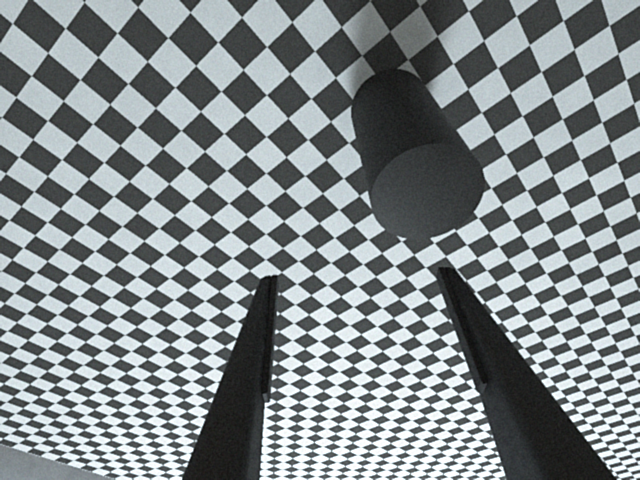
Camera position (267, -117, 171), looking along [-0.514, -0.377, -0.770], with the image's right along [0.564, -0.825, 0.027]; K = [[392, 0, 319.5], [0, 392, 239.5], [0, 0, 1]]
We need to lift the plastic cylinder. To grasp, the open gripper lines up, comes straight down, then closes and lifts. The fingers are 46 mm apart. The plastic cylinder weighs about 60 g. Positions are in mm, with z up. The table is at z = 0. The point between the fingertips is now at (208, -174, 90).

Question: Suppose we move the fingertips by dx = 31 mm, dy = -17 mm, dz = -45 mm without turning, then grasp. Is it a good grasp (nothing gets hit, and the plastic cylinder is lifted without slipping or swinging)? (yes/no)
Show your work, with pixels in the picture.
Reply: Open fingertips: (371, 156) and (501, 150)
Their height above the table: 46 mm
Way in: a finger hits the plastic cylinder at (380, 187).
Answer: no
